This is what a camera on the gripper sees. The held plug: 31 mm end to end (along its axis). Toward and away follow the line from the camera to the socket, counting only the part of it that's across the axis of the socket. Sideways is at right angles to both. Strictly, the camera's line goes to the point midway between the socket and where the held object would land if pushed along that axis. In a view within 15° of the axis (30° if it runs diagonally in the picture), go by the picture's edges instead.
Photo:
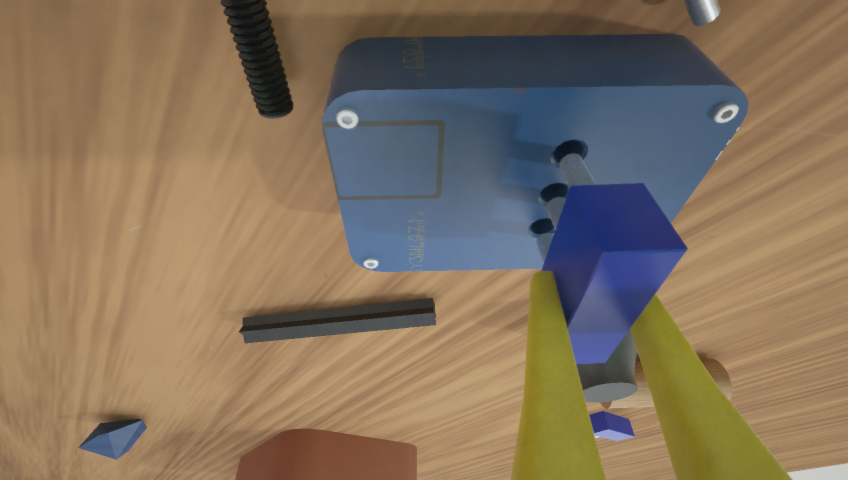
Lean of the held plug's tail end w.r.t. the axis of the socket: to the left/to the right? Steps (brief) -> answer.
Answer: Leading end at [556, 204]
30 mm back along its center line: [602, 313]
If it were straight, that would be at [595, 318]
The difference has a component of 8.7 px to the right
At about 5.74 px/mm, that's 8.7 / 5.74 = 1.5 mm
Its tail end leans asin(1.5 / 30) = 3° that way, so its leading end points to the left
Answer: Right
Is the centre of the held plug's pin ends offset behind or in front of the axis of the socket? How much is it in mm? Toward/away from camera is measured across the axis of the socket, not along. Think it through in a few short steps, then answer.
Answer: Leading end at [556, 204], socket at [554, 195]
Gap along the axis ≈ 2.2 mm
Pushed straight in, it lands at [554, 198]
Its miss has a component of 2.8 px away from the viewer
Scale that way ≈ 2.83 px/mm
Offset = 2.8 / 2.83 = 1.0 mm
Answer: 1.0 mm behind
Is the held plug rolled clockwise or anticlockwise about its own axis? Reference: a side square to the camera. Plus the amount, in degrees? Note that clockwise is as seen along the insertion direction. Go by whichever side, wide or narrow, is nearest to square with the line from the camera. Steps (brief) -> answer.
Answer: Across its leading end, its midline runs from [547, 204] to [565, 204]
Square to the camera, that would run from [547, 208] to [565, 200]
So it's rolled about 29° clockwise
Answer: 29 degrees clockwise
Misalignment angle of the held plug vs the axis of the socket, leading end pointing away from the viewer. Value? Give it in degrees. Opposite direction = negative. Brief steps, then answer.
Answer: If it were straight, the held plug would be seen about 49° from end-on
It's seen about 47° from end-on
Its tail end leans 49 - 47 = 2° toward the viewer, so its leading end points away from the viewer
Answer: 2
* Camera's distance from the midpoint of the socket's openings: 10.1 cm
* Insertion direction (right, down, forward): [-0.03, -0.77, 0.64]
